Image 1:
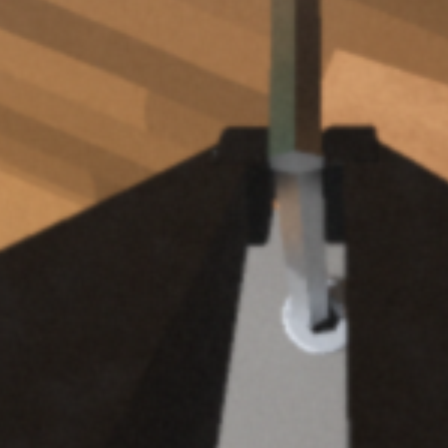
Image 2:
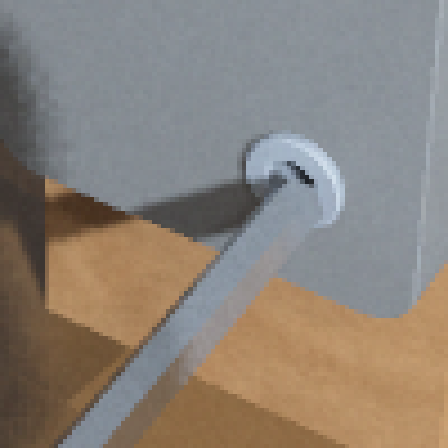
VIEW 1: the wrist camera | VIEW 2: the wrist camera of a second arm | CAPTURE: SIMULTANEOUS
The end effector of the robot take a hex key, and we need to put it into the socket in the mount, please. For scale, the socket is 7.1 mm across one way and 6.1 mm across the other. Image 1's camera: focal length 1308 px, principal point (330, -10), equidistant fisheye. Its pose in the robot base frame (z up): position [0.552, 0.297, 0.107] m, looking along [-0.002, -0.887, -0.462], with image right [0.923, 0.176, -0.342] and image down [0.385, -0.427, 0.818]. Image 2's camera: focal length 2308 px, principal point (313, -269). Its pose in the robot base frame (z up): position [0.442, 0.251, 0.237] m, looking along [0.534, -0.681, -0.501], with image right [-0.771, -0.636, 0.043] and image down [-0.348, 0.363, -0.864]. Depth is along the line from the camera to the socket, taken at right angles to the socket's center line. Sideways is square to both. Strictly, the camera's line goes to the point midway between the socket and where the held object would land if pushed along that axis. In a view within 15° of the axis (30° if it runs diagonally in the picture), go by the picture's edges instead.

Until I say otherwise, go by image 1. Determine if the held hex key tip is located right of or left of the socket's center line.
left
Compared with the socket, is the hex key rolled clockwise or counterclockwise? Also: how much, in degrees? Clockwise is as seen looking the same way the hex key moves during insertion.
21 deg counterclockwise
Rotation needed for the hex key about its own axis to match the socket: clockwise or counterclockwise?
clockwise
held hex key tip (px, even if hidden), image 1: (310, 307)
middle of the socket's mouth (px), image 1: (322, 314)
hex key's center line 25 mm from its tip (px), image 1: (306, 264)
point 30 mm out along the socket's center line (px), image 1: (323, 260)
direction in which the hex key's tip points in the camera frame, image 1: [0.01, 0.48, 0.87]
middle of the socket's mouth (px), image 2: (291, 185)
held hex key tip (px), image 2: (300, 198)
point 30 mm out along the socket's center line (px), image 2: (154, 342)
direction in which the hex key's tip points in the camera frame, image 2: [0.48, -0.41, 0.78]
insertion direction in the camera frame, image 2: [0.49, -0.42, 0.77]
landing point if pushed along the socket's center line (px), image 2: (307, 191)
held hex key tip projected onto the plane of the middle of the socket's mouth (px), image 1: (310, 310)
